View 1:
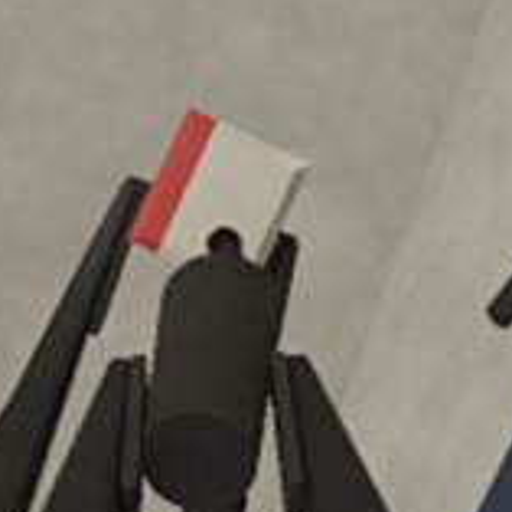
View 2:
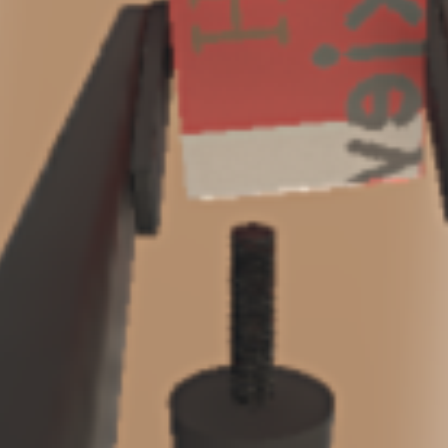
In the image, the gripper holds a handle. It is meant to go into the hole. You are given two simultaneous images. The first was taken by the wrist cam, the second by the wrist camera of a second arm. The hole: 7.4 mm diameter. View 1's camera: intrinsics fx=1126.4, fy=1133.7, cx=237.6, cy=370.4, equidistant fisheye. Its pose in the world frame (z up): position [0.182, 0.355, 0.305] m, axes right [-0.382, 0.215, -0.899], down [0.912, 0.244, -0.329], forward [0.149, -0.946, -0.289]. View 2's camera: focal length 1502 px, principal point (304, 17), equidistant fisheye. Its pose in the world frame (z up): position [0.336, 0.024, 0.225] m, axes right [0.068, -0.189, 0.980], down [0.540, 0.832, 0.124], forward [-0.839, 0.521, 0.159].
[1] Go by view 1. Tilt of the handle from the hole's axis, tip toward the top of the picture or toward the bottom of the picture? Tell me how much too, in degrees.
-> Up, 19°
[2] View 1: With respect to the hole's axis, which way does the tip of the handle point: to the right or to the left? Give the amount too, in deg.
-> Right, 4°
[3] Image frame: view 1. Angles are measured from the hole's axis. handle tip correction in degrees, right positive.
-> -4
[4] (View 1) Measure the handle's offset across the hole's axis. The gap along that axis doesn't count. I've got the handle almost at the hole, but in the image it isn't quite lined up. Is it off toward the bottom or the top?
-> bottom
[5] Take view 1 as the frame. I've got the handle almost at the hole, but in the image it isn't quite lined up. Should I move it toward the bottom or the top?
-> top
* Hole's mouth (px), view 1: (224, 244)
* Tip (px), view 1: (229, 255)
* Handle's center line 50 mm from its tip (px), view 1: (210, 384)
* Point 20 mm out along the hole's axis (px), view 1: (224, 251)
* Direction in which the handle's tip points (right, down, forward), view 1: [0.05, -0.49, 0.87]
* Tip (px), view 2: (253, 230)
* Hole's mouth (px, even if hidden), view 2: (260, 167)
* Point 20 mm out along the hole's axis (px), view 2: (267, 288)
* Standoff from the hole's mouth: 9.0 mm
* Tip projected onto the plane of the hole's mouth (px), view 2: (249, 174)
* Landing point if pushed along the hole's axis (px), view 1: (228, 252)
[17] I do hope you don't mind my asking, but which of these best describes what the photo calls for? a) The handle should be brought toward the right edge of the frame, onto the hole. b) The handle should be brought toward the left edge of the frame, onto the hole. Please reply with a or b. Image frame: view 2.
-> a
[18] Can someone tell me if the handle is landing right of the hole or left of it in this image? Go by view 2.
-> It's landing left of it.
